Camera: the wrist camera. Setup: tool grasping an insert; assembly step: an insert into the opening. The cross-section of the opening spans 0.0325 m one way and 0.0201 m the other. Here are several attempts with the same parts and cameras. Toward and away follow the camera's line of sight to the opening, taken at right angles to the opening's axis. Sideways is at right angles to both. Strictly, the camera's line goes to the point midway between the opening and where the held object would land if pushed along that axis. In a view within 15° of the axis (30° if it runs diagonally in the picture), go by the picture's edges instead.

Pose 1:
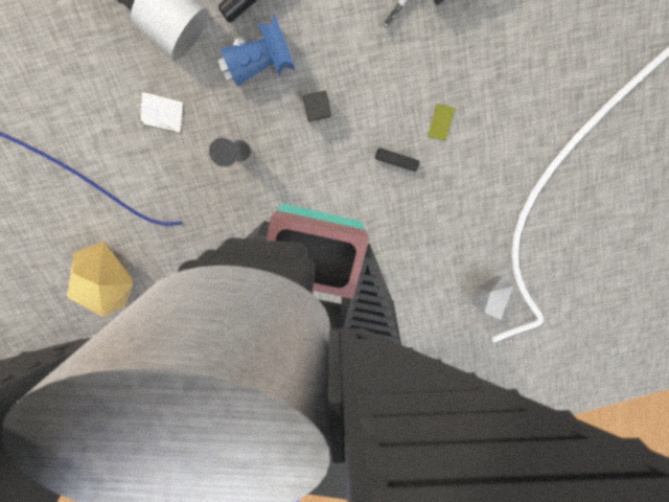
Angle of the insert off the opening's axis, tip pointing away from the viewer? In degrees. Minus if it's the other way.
-3
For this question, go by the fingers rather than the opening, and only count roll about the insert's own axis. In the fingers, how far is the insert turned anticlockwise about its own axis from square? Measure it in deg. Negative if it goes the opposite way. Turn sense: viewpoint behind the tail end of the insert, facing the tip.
-7
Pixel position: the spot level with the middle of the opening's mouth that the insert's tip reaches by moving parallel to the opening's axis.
(272, 250)

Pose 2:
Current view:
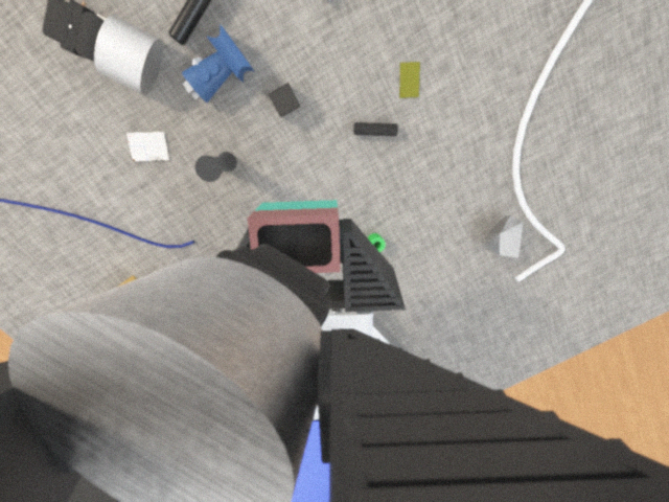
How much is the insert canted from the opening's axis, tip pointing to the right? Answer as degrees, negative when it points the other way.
10
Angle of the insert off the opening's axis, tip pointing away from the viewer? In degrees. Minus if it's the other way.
6
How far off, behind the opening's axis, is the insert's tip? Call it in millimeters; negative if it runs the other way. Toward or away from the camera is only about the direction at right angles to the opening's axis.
3.4
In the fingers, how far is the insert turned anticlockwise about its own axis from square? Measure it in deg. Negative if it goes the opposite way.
-32
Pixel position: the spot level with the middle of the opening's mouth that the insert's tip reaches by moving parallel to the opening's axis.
(295, 253)

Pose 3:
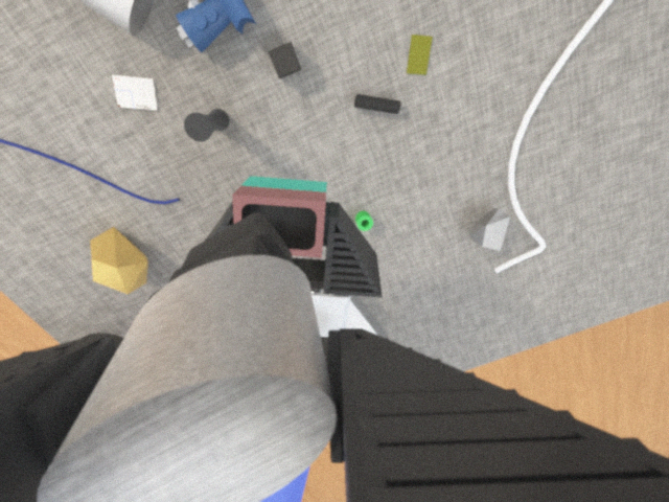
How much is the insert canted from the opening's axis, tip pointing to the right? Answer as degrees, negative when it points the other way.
-9
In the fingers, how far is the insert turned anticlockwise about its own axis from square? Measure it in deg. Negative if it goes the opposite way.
26
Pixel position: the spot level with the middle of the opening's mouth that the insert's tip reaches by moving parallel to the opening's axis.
(255, 217)

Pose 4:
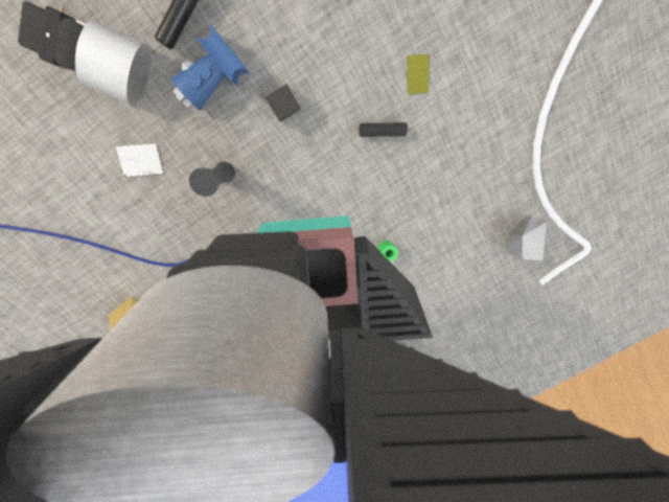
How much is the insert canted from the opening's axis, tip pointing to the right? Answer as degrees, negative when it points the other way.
-3
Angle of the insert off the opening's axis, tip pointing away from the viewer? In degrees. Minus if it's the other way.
-2
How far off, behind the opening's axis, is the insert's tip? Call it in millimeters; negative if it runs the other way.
-3.8
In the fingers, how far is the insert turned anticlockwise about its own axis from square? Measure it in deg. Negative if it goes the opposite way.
0
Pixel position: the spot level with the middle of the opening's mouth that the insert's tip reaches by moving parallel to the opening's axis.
(261, 250)

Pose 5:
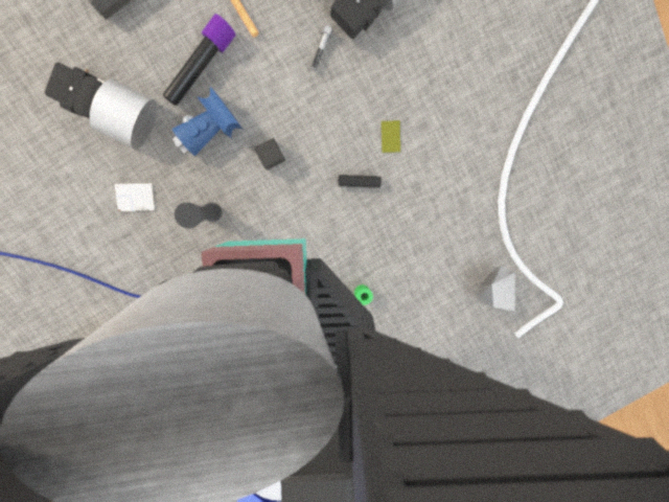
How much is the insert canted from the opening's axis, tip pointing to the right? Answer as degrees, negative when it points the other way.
-10
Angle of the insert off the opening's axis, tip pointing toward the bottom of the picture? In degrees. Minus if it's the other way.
0
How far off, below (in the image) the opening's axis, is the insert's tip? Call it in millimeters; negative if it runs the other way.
-2.5
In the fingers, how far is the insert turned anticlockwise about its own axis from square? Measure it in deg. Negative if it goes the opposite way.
0
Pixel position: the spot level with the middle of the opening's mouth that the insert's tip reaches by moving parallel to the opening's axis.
(248, 276)

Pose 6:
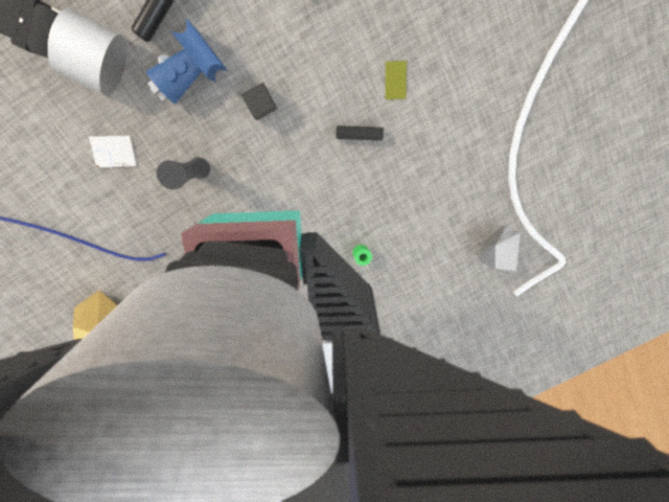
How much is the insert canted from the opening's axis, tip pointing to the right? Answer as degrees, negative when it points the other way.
-7
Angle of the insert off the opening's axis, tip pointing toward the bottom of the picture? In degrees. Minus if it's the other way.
0
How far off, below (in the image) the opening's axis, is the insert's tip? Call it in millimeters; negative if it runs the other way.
-1.2
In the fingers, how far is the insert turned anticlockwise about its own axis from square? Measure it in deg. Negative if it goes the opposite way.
-12
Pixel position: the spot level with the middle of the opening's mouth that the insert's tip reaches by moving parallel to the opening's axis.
(246, 263)

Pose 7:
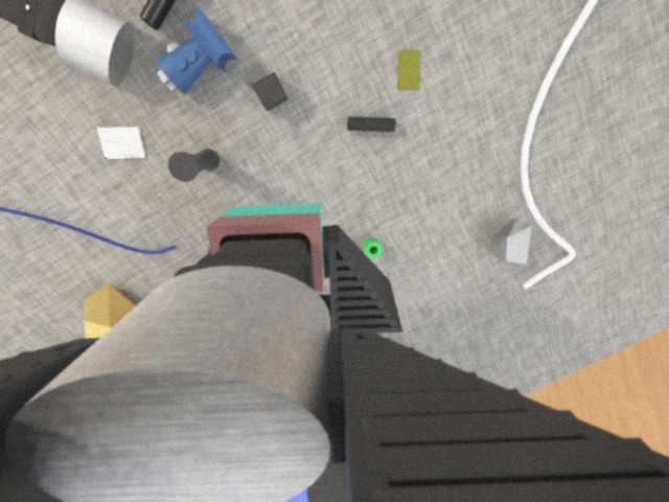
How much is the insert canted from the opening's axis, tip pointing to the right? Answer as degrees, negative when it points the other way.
0
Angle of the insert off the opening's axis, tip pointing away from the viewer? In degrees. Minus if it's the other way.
0
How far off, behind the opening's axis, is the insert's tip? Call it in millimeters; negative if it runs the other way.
0.0
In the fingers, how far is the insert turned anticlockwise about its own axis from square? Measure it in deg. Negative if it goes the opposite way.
0
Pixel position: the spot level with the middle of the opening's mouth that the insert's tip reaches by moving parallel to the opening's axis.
(266, 260)

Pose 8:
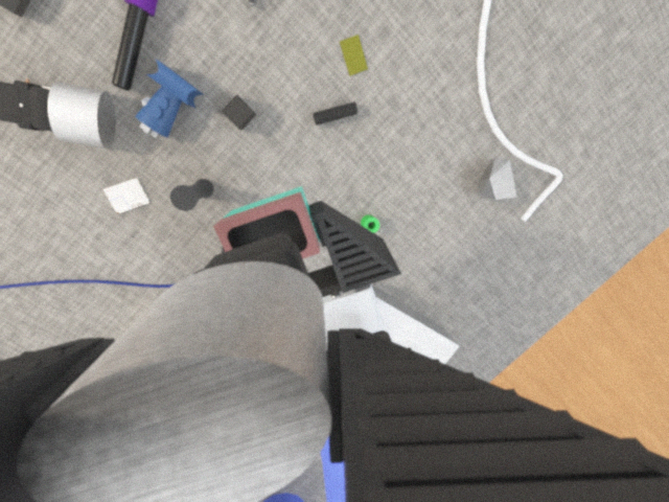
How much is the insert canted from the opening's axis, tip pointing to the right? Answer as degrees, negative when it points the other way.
0
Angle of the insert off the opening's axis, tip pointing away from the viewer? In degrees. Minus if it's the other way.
0
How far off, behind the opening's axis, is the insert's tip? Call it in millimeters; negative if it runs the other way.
0.4
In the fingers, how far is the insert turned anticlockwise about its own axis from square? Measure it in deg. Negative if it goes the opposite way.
16
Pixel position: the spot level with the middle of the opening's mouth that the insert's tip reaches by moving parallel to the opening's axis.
(268, 241)
